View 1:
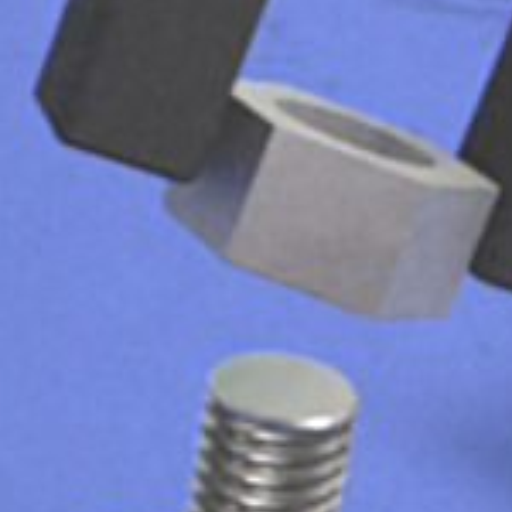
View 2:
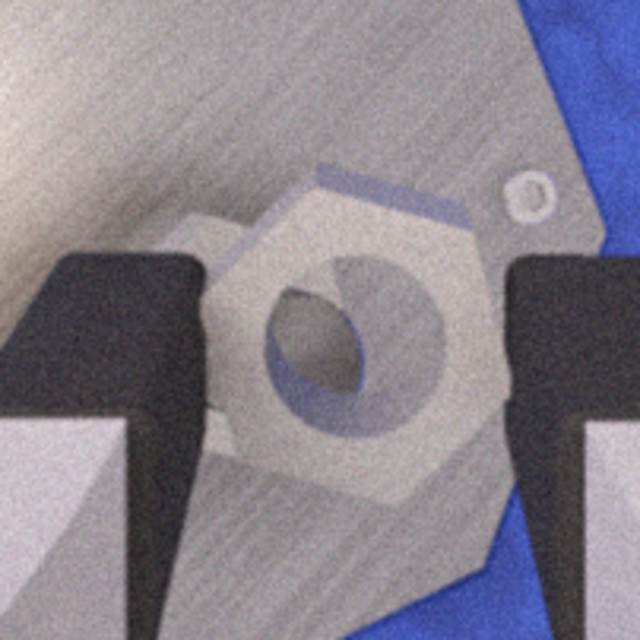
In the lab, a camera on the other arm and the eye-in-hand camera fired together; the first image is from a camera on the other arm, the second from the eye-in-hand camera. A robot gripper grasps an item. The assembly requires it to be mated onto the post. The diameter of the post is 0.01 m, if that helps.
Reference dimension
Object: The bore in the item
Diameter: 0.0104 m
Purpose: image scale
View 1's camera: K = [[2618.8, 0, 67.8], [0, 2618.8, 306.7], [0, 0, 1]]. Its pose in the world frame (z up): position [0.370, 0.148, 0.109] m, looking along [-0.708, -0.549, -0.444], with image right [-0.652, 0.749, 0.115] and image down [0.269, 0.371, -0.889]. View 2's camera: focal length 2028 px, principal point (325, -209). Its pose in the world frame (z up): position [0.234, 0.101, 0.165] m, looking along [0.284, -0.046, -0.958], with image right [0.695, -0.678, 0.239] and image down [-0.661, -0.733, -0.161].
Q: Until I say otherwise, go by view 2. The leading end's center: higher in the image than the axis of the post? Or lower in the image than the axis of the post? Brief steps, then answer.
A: Leading end at (355, 309), post at (295, 367)
Gap along the axis ≈ 10.8 mm
Pushed straight on, it lands at (314, 295)
Its miss has a component of 71.9 px up in the image
Scale that way ≈ 15.77 px/mm
Offset = 71.9 / 15.77 = 4.6 mm
Answer: higher

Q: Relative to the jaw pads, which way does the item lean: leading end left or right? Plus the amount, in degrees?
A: 0°

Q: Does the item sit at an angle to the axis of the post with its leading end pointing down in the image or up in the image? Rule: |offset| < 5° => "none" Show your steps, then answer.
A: Leading end at (355, 309)
10 mm back along its center line: (355, 354)
If it were straight, that would be at (401, 324)
The difference has a component of 29.7 px down in the image
At about 18.52 px/mm, that's 29.7 / 18.52 = 1.6 mm
Its tail end leans asin(1.6 / 10) = 9° that way, so its leading end points up in the image
Answer: up

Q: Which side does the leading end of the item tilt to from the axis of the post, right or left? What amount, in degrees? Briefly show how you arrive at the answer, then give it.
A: Leading end at (355, 309)
10 mm back along its center line: (355, 354)
If it were straight, that would be at (401, 324)
The difference has a component of 43.5 px left
At about 17.34 px/mm, that's 43.5 / 17.34 = 2.5 mm
Its tail end leans asin(2.5 / 10) = 14° that way, so its leading end points right
Answer: right, 14°

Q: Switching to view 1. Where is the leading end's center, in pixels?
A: (302, 263)

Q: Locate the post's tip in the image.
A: (283, 385)

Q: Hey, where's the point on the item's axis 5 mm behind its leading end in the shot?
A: (333, 186)

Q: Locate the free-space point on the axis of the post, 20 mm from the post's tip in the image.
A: (334, 93)

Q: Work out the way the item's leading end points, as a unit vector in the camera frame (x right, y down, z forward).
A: [-0.35, 0.90, 0.25]

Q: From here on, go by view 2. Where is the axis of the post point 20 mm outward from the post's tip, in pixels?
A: (375, 407)

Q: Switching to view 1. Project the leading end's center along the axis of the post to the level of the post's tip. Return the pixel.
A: (275, 419)
